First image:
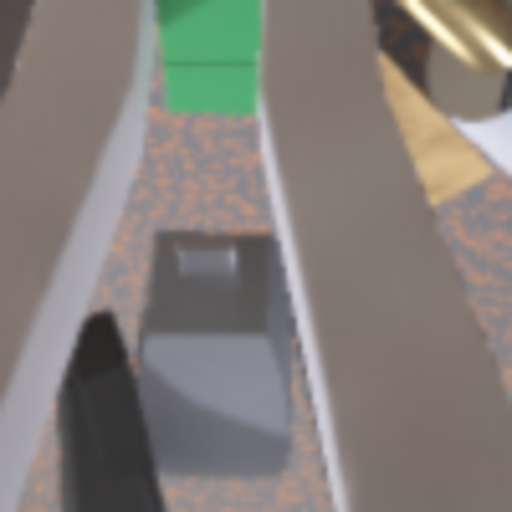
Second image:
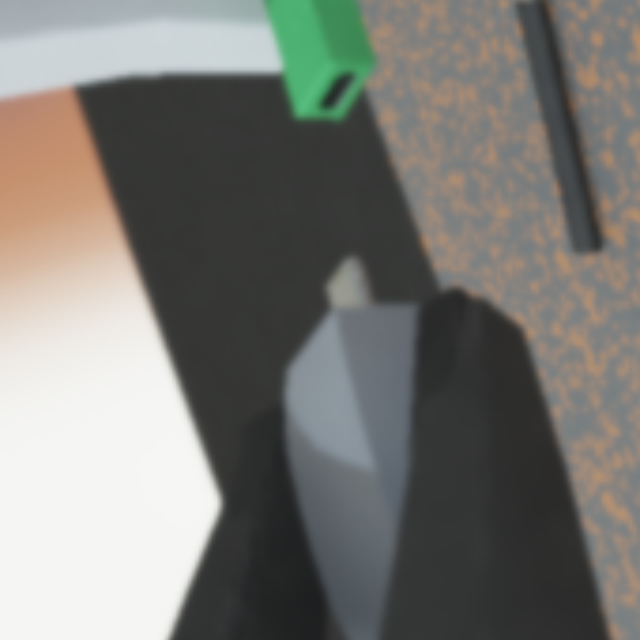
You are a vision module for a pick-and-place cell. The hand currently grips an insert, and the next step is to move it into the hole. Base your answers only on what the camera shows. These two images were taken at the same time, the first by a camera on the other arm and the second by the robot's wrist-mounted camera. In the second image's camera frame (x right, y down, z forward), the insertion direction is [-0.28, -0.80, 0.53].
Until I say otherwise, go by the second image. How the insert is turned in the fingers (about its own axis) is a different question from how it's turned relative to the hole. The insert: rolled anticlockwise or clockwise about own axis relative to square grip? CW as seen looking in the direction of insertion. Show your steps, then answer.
Across its tip, its midline runs from (336, 273) to (350, 273)
Square in the fingers, that would run from (338, 271) to (349, 274)
So it's rolled about 23° anticlockwise
Final answer: anticlockwise
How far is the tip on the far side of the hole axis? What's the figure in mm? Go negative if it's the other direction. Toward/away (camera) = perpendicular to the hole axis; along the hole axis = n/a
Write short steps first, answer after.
The second image: tip at (343, 273), hole at (337, 91)
The first image: tip at (206, 244), hole at (222, 91)
Let g be the gap along the axis, d the offset away from the second image's camera, and s the offset to the right in the second image
s ≈ -4.3 mm
In the second image it looks 15.7 mm out along the axis: 0.84 g + 0.54 d + 0.01 s = 15.7
In the first image it looks 13.3 mm out along the axis: 0.57 g - 0.52 d - 0.63 s = 13.3
Solving: g = 18.7 mm, d = 0.1 mm
Final answer: 0.1
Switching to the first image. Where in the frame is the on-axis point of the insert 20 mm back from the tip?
(218, 352)
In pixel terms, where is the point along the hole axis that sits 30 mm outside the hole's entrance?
(238, 272)
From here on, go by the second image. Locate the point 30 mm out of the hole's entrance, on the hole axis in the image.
(424, 370)
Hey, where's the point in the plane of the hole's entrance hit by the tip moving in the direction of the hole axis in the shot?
(294, 105)
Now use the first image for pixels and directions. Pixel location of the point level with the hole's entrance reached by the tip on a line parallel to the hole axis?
(193, 127)
